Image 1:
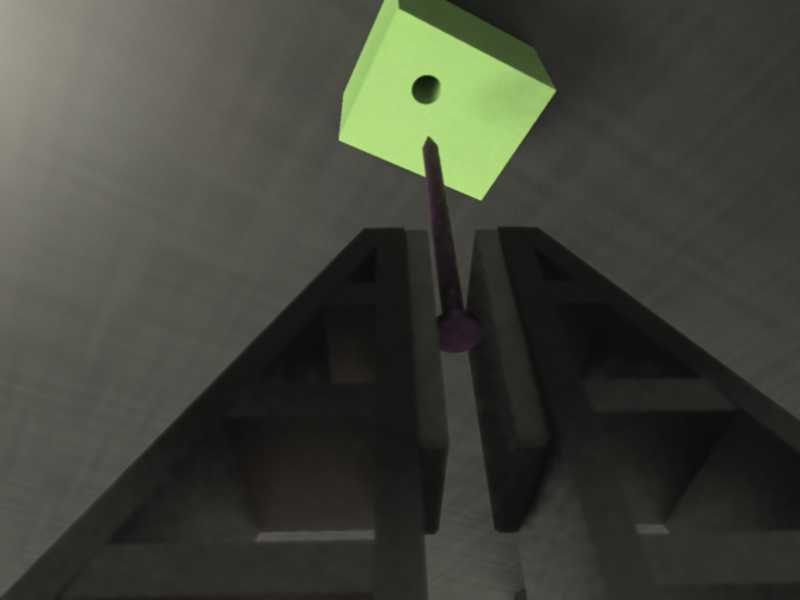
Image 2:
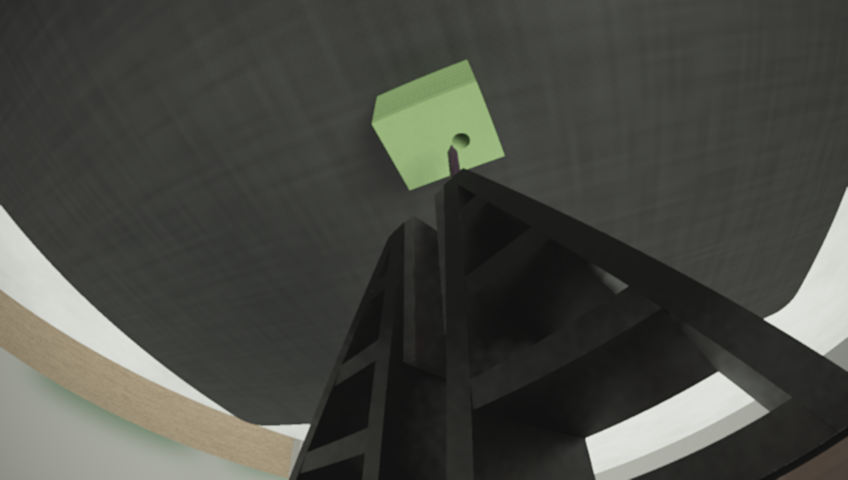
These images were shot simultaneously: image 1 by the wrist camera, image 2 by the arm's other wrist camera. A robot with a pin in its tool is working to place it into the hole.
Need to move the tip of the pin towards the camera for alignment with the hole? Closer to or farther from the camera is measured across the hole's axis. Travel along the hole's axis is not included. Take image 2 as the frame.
No
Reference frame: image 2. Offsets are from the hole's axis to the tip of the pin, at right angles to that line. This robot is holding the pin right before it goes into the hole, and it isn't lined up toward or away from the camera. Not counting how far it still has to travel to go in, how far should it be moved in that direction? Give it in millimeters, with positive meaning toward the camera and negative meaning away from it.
-3.2 mm
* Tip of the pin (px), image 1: (428, 136)
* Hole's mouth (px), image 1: (426, 89)
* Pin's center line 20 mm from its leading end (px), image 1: (439, 217)
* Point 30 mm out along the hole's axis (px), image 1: (442, 200)
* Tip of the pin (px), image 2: (451, 145)
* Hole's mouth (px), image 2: (461, 140)
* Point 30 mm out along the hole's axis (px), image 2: (477, 218)
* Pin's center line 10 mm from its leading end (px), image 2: (454, 168)
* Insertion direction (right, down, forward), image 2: [-0.03, -0.68, 0.73]
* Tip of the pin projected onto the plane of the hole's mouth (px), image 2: (449, 131)
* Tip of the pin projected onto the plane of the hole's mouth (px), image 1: (425, 115)
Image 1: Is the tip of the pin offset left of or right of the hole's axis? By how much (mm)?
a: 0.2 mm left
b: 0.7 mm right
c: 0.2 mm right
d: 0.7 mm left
d
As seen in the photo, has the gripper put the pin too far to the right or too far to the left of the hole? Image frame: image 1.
It has put it too far to the left.
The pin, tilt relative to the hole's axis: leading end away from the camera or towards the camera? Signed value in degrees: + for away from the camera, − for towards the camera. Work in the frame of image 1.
-1
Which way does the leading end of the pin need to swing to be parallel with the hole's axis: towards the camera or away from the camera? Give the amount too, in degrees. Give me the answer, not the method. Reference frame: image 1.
1° away
